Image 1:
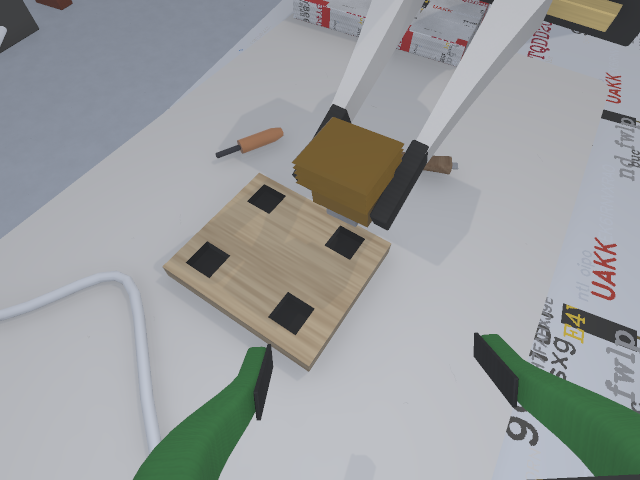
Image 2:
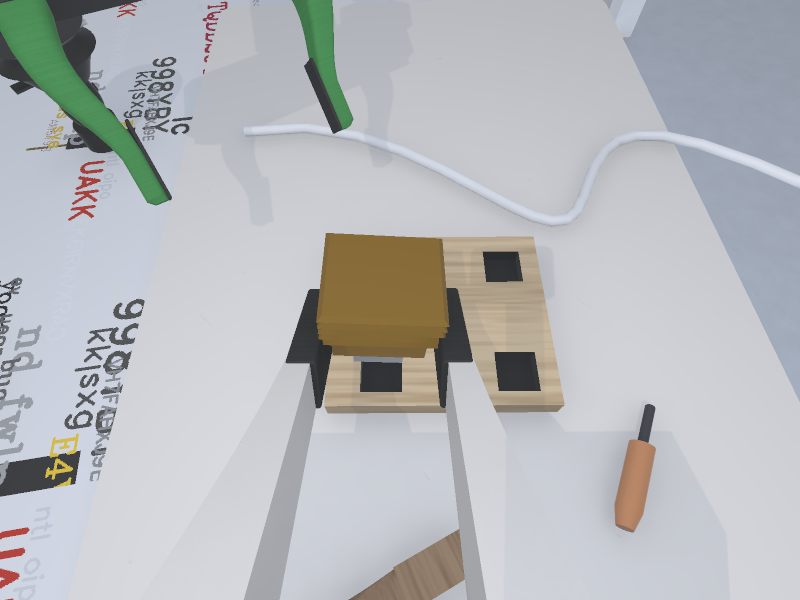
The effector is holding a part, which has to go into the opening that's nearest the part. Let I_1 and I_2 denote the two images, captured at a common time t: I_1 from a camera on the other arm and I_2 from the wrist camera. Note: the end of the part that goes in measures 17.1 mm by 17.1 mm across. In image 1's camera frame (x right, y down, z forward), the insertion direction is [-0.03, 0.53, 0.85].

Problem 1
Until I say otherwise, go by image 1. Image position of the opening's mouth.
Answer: (344, 242)
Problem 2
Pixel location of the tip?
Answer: (349, 209)
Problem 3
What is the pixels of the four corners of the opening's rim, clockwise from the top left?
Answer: (340, 225), (365, 238), (350, 260), (324, 245)
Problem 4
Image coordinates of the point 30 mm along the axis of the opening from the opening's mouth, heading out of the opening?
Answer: (349, 210)
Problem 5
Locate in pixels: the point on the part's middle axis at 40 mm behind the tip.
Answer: (348, 151)
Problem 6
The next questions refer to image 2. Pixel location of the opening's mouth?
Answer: (381, 371)
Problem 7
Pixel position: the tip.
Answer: (378, 341)
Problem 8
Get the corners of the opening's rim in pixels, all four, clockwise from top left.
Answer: (361, 352), (401, 352), (402, 391), (359, 392)
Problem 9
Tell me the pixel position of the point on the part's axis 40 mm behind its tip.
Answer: (384, 275)
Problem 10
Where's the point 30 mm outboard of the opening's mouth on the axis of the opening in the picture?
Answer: (378, 342)
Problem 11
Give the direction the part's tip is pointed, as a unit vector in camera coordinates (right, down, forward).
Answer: [-0.08, 0.56, 0.83]
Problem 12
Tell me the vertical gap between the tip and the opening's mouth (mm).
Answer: 31 mm
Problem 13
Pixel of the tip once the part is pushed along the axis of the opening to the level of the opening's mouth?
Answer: (381, 372)
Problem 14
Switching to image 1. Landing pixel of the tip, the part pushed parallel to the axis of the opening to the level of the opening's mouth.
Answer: (345, 242)
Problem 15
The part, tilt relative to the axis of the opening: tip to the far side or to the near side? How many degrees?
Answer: far side, 2.0°
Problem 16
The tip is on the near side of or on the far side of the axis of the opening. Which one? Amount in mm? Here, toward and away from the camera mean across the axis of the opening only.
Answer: 0 mm
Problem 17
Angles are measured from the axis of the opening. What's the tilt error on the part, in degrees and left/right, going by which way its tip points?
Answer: 6.2° right
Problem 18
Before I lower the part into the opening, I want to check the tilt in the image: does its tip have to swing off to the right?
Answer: No
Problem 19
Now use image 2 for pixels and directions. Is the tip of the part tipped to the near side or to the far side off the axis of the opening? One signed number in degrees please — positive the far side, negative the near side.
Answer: -3.8
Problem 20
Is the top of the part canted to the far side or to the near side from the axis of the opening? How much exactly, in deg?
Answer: far side, 3.8°
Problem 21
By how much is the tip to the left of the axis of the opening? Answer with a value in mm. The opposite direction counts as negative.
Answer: 0
